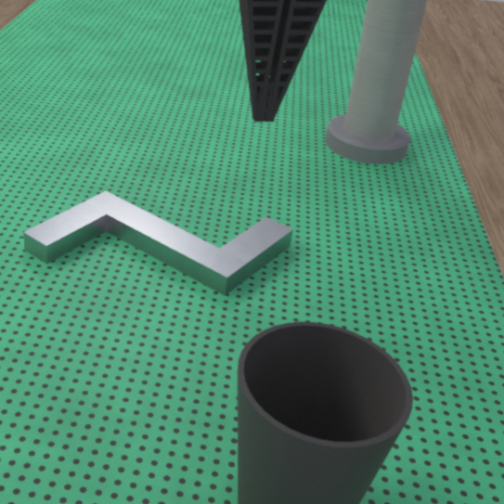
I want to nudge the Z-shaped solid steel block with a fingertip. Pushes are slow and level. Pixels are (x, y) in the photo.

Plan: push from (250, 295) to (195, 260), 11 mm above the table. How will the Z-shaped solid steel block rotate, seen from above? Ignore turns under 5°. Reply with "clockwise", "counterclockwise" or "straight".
straight
